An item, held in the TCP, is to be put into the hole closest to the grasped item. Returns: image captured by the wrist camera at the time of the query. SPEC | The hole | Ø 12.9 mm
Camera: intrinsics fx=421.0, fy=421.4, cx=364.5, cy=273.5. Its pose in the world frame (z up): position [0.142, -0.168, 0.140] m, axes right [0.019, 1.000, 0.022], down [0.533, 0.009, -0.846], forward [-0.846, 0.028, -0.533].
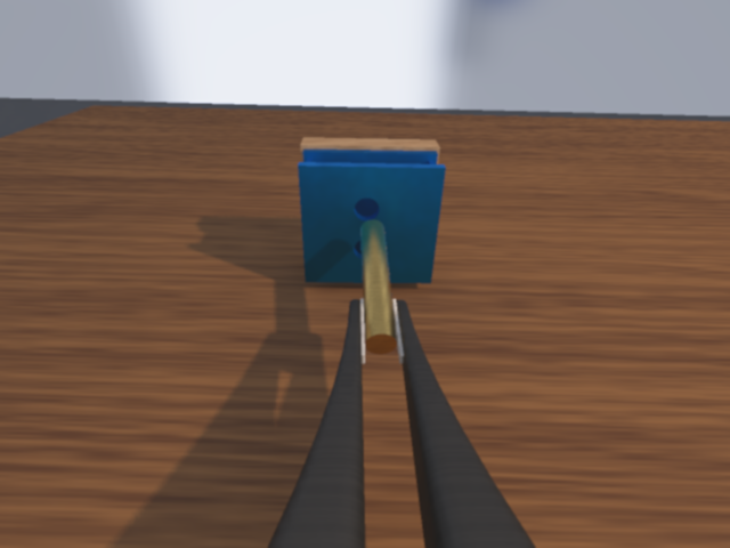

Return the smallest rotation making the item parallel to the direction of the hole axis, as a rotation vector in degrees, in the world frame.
[0, -9, -1]

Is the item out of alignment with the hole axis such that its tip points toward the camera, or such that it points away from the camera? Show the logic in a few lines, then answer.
If it were straight, the item would be seen about 26° from end-on
It's seen about 36° from end-on
Its rear end leans 36 - 26 = 10° away from the camera, so its tip points toward the camera
=> Toward

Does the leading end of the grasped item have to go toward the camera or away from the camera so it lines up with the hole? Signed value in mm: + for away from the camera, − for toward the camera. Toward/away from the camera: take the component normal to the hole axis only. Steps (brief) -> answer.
Tip at (372, 229), hole at (366, 209)
Gap along the axis ≈ 10.3 mm
Pushed straight in, it lands at (371, 220)
Its miss has a component of 11.6 px away from the camera
Scale that way ≈ 1.77 px/mm
Offset = 11.6 / 1.77 = 6.6 mm
=> -6.6

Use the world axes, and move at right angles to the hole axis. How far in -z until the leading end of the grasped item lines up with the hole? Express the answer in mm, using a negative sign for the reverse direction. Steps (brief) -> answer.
Move right ≈ -2.2 mm, along [0.00, 1.00, 0.09]
Move away from the camera ≈ -6.6 mm, along [0.00, 0.09, -1.00]
z: -2.2 × 0.09 + -6.6 × -1.0 = 6.4 mm
=> -6.4

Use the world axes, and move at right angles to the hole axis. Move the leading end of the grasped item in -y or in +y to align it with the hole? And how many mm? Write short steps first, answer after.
Move right ≈ -2.2 mm, along [0.00, 1.00, 0.09]
Move away from the camera ≈ -6.6 mm, along [0.00, 0.09, -1.00]
y: -2.2 × 1.0 + -6.6 × 0.09 = -2.8 mm
=> -y, 2.8 mm

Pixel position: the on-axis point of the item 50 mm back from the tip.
(377, 299)

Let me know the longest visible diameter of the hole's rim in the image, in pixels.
25 px

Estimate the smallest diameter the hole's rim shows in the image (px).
23 px

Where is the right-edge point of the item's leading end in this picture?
(384, 228)

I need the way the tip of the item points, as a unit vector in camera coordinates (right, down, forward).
[-0.03, -0.66, 0.75]

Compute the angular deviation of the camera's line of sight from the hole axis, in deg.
24°
